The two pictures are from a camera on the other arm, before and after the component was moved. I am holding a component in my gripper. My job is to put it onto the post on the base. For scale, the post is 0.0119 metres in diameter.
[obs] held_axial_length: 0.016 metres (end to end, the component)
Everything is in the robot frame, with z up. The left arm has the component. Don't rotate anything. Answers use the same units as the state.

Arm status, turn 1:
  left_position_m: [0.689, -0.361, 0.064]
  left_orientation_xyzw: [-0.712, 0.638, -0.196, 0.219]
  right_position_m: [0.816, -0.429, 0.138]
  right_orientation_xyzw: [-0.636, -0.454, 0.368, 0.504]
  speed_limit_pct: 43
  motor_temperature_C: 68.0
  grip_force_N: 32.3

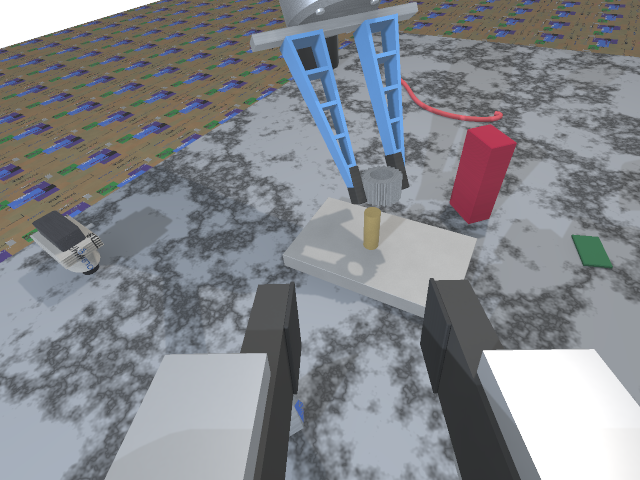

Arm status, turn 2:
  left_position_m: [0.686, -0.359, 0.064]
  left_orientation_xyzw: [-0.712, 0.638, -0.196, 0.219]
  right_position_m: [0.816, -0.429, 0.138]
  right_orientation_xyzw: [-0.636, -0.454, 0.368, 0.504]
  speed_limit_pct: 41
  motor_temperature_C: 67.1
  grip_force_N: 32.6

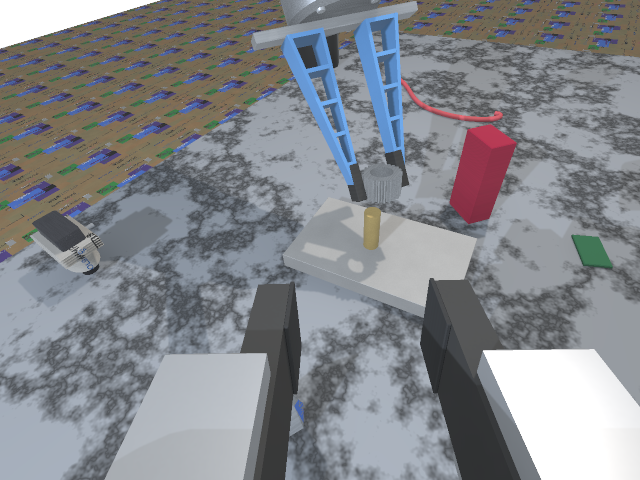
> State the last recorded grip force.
32.6 N
